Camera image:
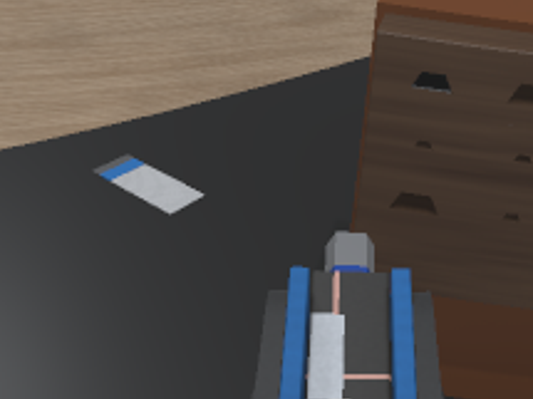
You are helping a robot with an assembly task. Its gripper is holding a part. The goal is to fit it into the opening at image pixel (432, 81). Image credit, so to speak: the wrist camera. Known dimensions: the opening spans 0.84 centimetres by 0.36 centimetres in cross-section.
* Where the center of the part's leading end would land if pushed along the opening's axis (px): (413, 62)
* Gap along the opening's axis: 70.3 mm
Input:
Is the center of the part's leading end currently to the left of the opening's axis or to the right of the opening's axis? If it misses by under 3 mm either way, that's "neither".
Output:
Left
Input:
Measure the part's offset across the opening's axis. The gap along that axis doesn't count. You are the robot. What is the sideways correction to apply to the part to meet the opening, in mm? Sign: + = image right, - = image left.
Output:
+5.3 mm
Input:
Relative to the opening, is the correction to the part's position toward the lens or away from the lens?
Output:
Away from the lens
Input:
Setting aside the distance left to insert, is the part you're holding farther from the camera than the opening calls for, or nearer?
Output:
Nearer
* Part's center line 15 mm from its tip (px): (349, 315)
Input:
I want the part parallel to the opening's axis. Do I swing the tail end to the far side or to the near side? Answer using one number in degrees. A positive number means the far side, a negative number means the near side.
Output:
-10
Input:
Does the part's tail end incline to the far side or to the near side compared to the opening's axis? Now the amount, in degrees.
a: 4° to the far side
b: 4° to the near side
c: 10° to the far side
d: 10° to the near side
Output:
c
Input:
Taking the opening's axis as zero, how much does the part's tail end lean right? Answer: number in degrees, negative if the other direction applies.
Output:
13
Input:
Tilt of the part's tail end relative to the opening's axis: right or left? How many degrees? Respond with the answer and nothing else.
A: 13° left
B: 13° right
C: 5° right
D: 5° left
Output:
B
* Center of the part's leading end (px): (350, 238)
